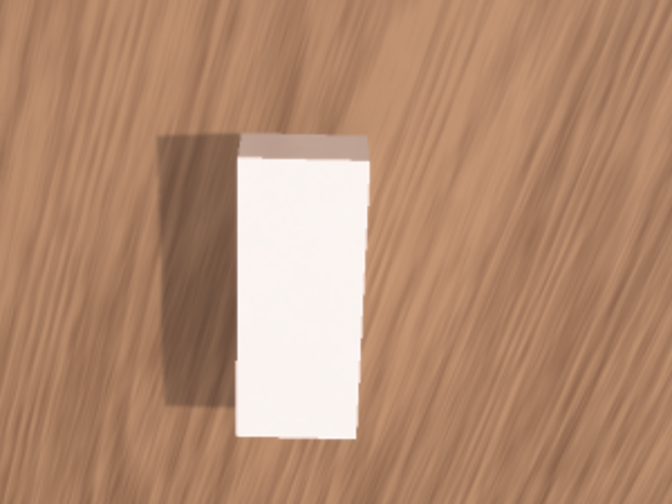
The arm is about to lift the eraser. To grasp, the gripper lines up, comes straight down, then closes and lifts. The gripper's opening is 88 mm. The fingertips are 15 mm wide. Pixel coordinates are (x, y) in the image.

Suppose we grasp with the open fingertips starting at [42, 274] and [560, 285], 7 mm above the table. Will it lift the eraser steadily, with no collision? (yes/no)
yes
